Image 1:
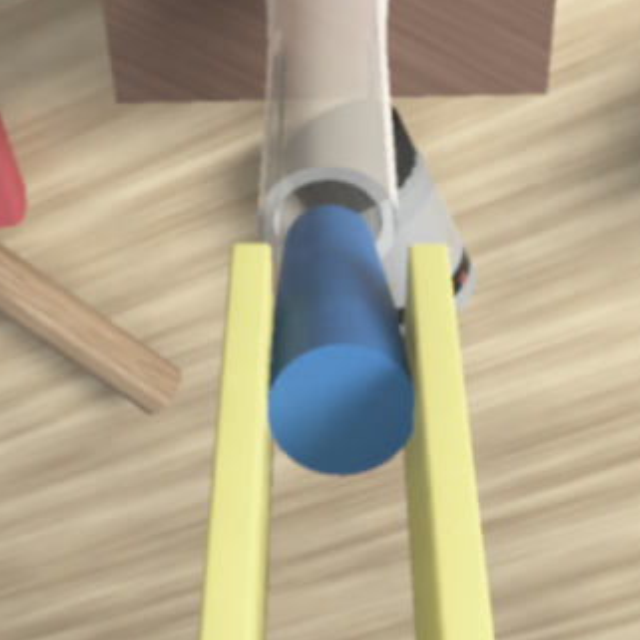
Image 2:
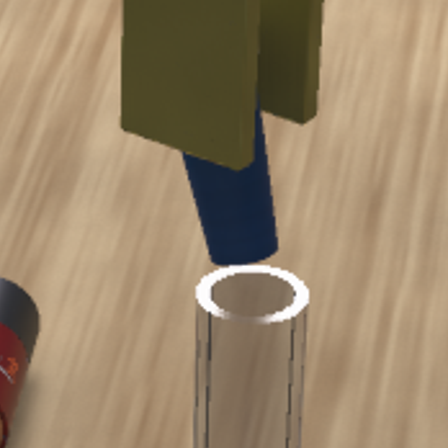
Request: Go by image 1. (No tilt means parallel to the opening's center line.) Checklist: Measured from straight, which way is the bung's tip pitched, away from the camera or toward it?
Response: The tip is pitched 15.7° away from the camera.
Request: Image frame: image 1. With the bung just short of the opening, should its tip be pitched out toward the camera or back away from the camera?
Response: Out toward the camera
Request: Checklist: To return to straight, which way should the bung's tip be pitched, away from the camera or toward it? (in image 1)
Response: The tip should be pitched 15.7° toward the camera.
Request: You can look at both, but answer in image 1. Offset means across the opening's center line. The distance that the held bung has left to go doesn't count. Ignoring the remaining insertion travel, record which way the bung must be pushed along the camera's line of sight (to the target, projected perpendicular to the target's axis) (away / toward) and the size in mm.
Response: Away, 1.8 mm
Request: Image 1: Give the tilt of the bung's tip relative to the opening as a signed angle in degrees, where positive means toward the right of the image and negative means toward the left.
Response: -1.7°
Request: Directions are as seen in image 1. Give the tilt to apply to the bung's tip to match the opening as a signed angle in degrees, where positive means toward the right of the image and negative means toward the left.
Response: +1.7°
